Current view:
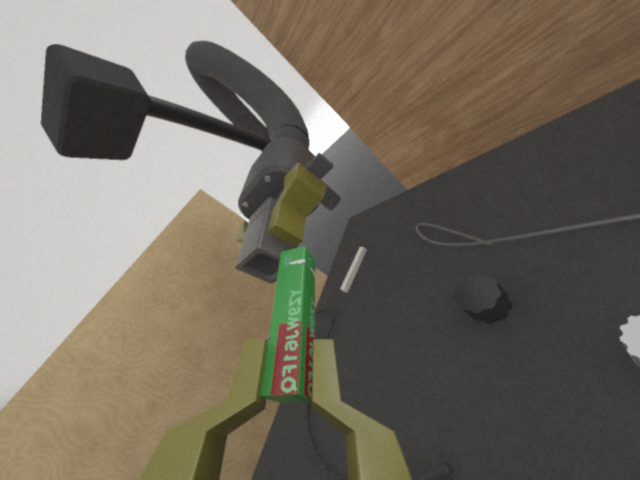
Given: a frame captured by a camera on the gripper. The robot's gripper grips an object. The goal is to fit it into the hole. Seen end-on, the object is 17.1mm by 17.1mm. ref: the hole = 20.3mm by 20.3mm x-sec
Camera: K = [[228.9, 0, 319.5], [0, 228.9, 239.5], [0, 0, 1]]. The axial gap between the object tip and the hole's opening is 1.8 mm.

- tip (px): (298, 257)
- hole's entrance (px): (265, 267)
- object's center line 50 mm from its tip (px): (291, 340)
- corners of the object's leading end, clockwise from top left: (279, 252), (305, 245), (316, 262), (292, 267)
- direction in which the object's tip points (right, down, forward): [0.00, -0.74, 0.68]
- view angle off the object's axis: 52°
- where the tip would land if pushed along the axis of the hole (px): (298, 255)
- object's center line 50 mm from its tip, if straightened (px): (291, 341)
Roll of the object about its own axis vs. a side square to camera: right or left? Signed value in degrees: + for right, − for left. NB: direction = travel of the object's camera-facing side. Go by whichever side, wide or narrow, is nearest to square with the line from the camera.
-28
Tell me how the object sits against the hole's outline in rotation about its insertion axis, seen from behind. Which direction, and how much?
Clockwise, 27 degrees
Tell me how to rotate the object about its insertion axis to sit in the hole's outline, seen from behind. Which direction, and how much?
Counterclockwise, 27 degrees
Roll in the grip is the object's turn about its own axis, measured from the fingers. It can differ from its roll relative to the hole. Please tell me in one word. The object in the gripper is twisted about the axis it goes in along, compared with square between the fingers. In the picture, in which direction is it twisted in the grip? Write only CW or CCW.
CCW
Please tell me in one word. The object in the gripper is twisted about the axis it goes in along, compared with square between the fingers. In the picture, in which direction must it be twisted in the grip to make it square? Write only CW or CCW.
CW
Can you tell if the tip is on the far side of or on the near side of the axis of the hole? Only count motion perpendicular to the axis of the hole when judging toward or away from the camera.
near side
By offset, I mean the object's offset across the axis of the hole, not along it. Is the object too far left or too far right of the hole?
right
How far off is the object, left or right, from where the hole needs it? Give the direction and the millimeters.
19.9 mm right
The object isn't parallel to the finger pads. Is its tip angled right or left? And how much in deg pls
0°
